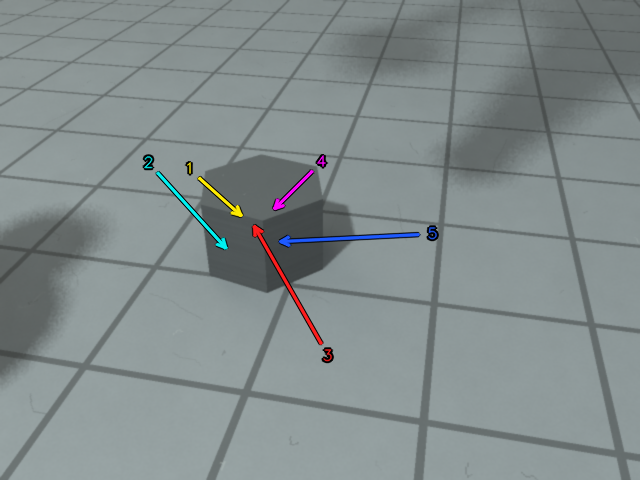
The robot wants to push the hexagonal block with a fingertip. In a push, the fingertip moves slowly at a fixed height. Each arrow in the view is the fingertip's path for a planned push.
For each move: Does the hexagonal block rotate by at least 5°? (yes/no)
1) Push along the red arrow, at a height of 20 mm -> yes
